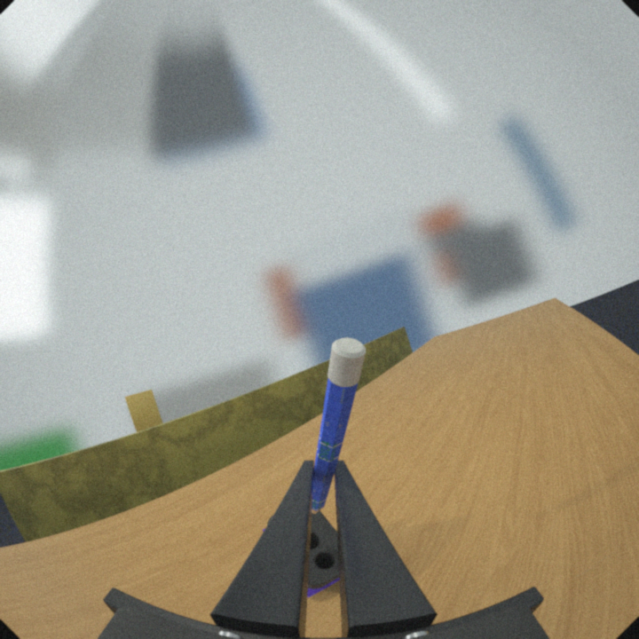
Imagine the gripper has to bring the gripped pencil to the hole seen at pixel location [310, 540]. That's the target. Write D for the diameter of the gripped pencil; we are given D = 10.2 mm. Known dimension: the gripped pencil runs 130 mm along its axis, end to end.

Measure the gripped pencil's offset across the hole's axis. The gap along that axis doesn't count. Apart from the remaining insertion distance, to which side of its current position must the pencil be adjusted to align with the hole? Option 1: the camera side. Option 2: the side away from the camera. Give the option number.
1
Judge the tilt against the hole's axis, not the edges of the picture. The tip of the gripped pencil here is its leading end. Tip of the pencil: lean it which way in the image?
Right
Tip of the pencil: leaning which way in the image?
Left
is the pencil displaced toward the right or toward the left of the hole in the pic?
toward the right
